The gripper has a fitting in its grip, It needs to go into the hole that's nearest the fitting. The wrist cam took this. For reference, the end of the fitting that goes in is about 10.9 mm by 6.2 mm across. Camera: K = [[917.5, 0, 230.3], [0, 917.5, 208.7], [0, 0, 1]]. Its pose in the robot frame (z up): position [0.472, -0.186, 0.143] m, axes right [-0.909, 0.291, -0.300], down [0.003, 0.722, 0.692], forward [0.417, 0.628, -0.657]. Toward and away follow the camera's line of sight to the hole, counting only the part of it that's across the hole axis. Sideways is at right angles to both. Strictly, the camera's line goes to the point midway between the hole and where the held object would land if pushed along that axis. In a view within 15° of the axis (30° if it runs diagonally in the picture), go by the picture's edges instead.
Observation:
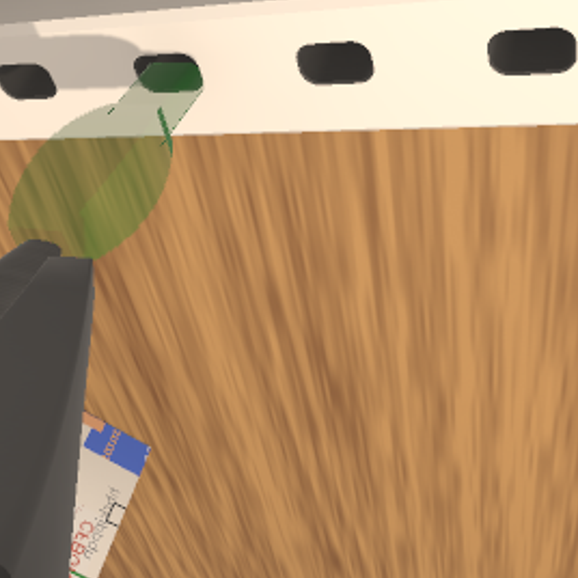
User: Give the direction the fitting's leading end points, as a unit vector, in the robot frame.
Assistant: [-0.07, 0.08, -0.99]
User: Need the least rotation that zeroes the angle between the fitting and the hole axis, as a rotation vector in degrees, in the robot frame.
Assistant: [-4, -4, 0]
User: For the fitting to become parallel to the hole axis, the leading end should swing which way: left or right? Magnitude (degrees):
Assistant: 6 degrees left
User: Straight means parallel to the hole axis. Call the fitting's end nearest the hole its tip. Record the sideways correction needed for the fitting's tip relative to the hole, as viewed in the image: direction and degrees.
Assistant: Left, 6°
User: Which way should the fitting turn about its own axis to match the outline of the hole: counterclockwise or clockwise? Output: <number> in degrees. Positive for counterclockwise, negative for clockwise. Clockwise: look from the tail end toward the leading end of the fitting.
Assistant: +1
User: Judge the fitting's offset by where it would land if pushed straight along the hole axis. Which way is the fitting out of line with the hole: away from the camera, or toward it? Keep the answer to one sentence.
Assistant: It is out of line toward the camera.
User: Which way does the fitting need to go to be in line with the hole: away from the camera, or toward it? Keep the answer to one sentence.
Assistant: It needs to go away from the camera.
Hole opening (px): (168, 73)
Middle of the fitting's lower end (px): (176, 76)
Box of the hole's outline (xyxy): [135, 55, 200, 91]
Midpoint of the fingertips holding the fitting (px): (7, 272)
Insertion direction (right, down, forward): [0.30, -0.69, 0.66]
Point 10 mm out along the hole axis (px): (148, 107)
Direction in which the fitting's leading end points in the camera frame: [0.38, -0.63, 0.67]
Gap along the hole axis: 2.8 mm
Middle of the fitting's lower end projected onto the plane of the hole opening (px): (182, 67)
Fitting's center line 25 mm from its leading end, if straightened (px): (123, 169)
